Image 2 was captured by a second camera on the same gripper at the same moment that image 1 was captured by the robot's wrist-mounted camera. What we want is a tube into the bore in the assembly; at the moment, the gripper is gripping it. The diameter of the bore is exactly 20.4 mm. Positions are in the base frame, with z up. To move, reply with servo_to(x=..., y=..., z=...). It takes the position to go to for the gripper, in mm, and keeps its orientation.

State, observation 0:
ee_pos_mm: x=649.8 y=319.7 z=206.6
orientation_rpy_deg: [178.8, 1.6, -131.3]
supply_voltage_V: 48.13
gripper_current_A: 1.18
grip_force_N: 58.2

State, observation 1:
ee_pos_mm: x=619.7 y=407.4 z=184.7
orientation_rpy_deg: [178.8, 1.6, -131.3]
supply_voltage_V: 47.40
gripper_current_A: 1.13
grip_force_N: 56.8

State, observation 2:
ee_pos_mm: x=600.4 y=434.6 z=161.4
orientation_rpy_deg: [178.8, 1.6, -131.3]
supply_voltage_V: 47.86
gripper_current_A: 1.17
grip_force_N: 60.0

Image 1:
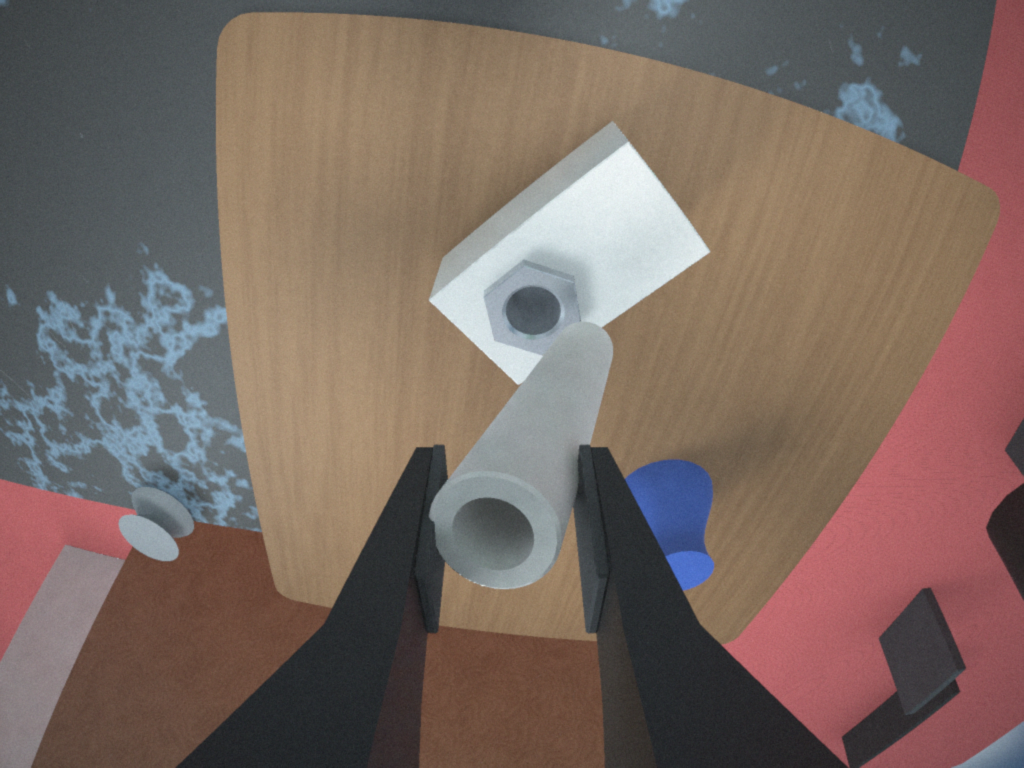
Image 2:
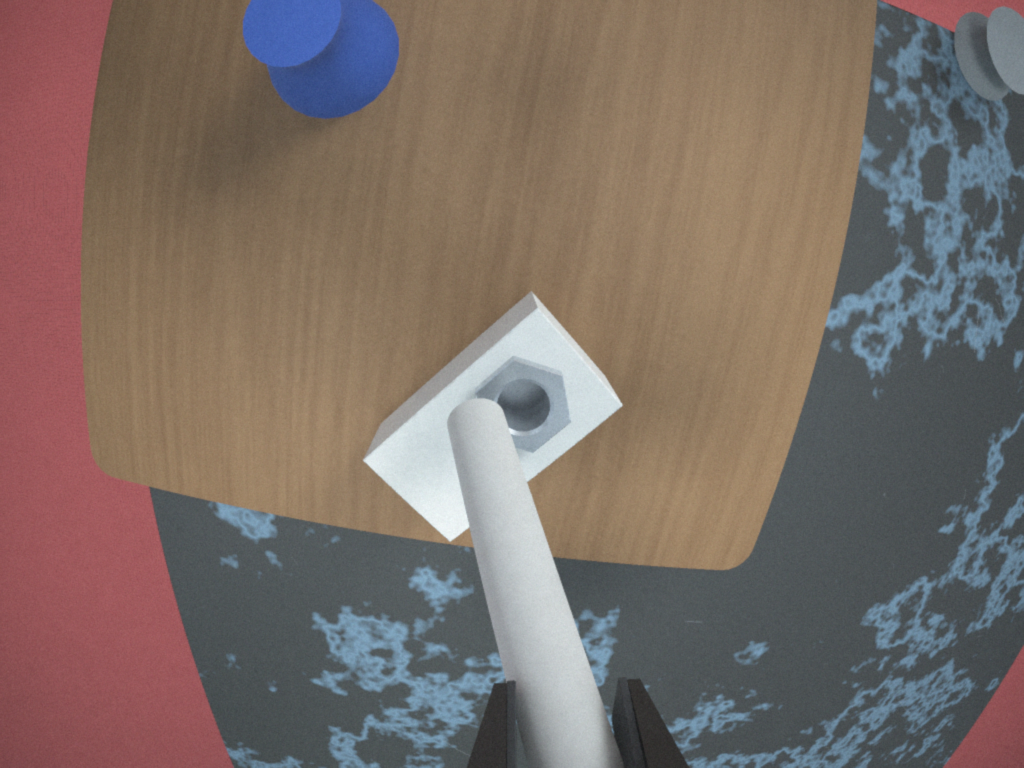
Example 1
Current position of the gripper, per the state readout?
x=600.4 y=434.6 z=161.4
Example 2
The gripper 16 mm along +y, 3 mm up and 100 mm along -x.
servo_to(x=500.4, y=450.6, z=164.4)
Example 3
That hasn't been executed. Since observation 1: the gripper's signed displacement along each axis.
x=-19.3 y=27.2 z=-23.3
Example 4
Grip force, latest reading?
60.0 N
